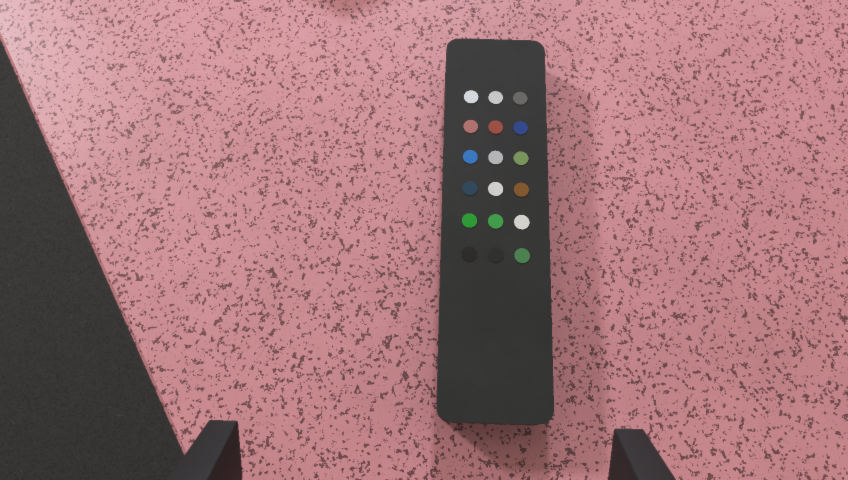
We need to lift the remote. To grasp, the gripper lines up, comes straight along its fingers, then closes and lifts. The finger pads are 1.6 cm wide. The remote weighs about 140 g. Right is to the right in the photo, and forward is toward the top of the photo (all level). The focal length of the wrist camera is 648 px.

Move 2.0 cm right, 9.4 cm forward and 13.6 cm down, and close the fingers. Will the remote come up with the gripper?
Yes
